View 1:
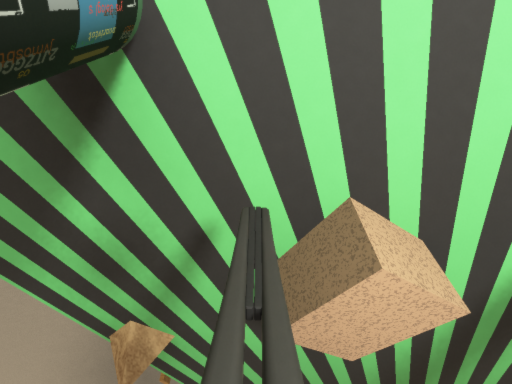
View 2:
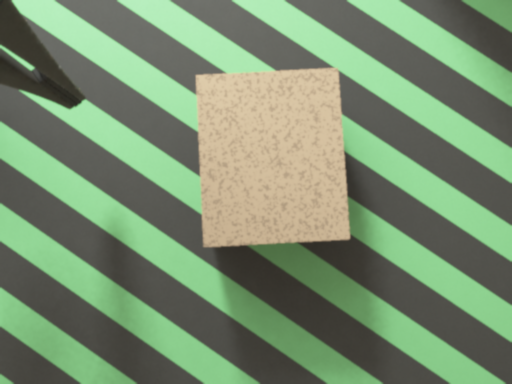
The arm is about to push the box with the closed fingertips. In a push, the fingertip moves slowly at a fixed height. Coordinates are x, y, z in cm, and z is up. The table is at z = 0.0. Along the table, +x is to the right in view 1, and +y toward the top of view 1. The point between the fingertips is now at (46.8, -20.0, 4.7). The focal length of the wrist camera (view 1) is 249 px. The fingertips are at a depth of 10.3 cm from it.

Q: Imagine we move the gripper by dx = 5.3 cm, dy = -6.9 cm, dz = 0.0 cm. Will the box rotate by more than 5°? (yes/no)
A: no

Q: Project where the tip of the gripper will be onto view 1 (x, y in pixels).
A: (346, 299)

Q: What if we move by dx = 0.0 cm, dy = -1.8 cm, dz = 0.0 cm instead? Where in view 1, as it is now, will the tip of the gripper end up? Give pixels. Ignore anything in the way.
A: (255, 242)
